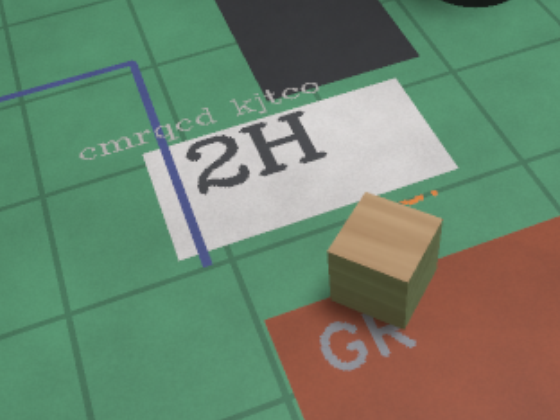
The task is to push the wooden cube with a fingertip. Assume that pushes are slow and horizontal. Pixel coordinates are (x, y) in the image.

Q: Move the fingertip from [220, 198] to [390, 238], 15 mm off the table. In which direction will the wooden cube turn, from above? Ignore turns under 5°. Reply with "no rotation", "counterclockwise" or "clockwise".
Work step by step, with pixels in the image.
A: In the image, it goes mostly right.
The center of mass is at [384, 261]. Projected to the push's height, it's at [385, 250].
The push's line passes above the center of mass.
Pushing right, above the center of mass, turns it clockwise.
Answer: clockwise
